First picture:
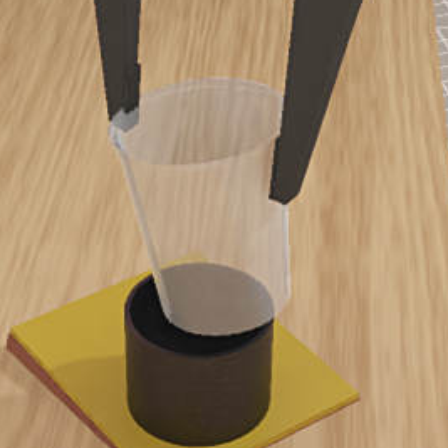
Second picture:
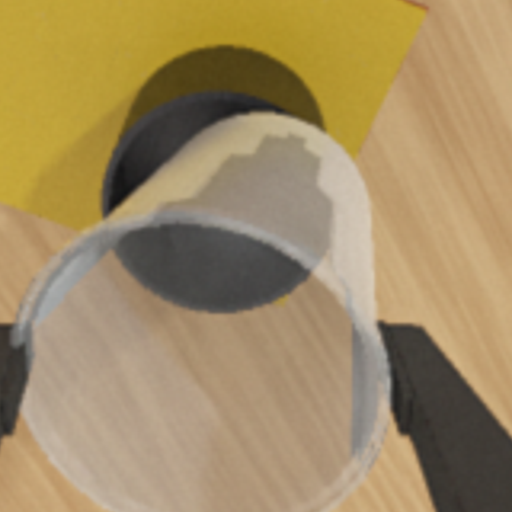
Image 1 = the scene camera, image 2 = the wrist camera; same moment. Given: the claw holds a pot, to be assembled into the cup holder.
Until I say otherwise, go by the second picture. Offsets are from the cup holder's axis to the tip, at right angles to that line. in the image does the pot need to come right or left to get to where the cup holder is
left
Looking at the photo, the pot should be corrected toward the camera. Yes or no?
No
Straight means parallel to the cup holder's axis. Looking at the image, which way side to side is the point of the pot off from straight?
Right
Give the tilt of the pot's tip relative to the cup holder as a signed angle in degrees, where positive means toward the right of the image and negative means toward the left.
+9°
